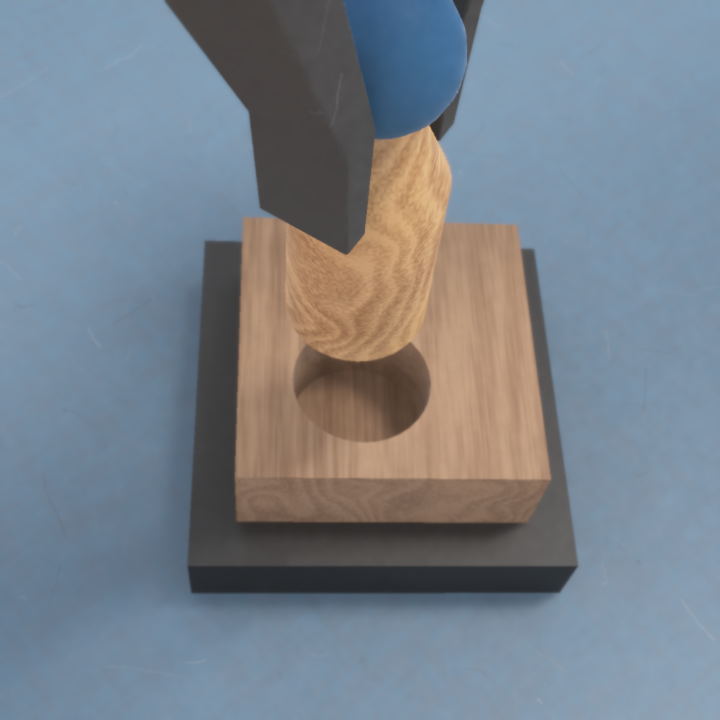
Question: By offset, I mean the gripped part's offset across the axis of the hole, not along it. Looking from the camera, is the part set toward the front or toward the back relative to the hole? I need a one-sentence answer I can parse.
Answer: It is set toward the front.

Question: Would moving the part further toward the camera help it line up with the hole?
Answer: No

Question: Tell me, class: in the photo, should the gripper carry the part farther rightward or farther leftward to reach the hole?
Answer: It should carry it farther rightward.

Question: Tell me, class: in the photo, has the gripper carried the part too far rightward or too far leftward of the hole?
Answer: It has carried it too far leftward.

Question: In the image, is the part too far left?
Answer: Yes
